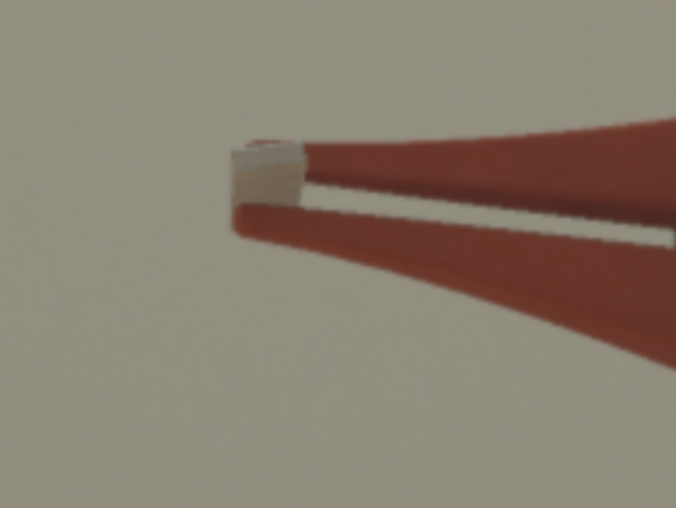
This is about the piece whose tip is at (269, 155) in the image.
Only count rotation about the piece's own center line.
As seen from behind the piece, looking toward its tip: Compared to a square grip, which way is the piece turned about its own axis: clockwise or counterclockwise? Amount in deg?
Clockwise, 11°

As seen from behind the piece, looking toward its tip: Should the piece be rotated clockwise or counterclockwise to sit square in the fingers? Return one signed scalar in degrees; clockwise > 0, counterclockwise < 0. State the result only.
-11

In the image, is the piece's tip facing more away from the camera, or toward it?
Toward
